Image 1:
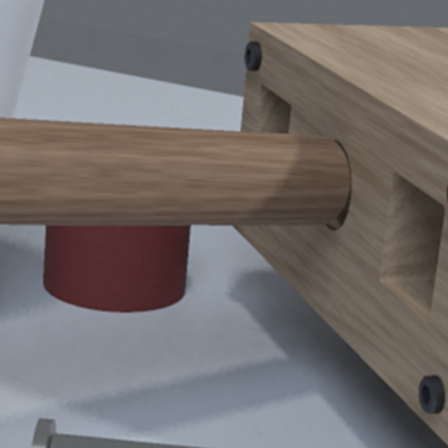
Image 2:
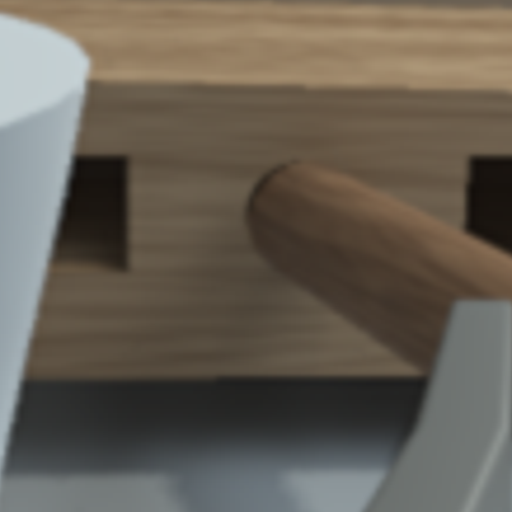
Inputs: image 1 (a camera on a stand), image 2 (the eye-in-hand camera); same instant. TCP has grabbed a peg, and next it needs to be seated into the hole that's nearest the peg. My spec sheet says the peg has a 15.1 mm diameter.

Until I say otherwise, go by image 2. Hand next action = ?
Swing the peg's rear end 21° left and 7° to the far side, pivoting on its tip. Move the peg 0.8 mm to the far side. Then slide it straight in.
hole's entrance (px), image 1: (333, 185)
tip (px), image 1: (318, 180)
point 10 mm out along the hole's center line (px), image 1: (278, 185)
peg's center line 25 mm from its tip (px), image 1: (203, 177)
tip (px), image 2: (303, 218)
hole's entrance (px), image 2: (302, 216)
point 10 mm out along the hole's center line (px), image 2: (302, 244)
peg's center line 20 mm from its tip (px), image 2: (362, 253)
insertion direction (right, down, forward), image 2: [-0.14, -0.22, 0.96]
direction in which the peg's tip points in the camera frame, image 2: [-0.48, -0.09, 0.87]
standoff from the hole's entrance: 2.9 mm
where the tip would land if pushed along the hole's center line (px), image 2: (303, 210)
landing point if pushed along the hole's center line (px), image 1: (334, 180)
